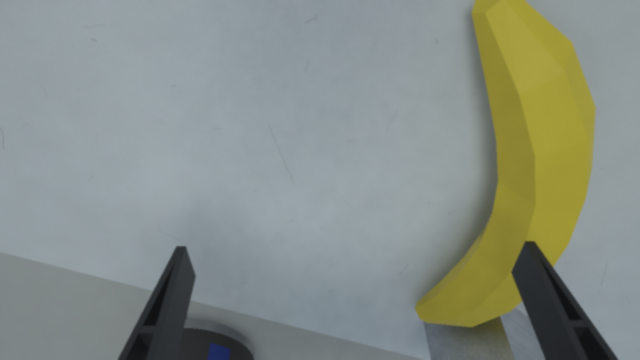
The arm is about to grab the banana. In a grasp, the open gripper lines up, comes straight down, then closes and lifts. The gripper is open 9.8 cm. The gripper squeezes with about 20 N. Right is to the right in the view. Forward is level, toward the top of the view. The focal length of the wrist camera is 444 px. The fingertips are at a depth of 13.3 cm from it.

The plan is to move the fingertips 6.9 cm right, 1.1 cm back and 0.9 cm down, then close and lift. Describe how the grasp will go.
The fingers miss it, and close on air.
